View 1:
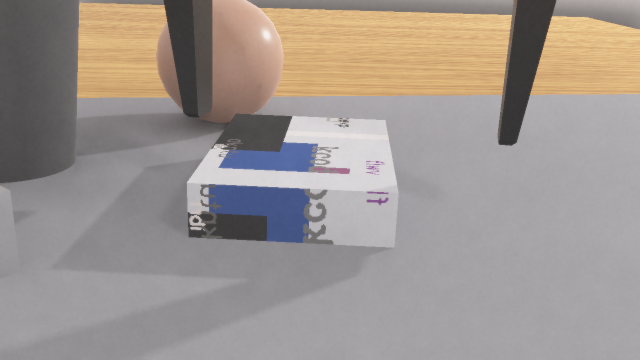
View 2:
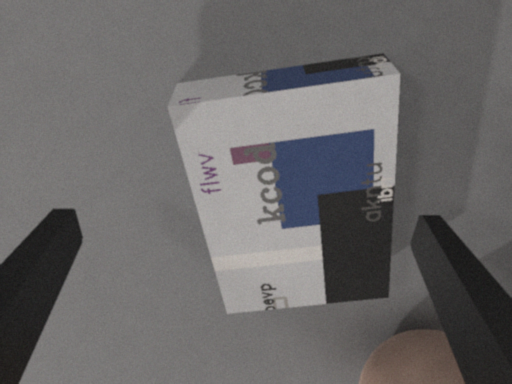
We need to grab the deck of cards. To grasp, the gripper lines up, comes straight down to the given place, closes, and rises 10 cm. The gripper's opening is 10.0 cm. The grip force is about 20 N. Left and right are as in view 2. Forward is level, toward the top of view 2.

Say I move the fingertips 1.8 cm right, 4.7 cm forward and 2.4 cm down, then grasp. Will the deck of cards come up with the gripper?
No.
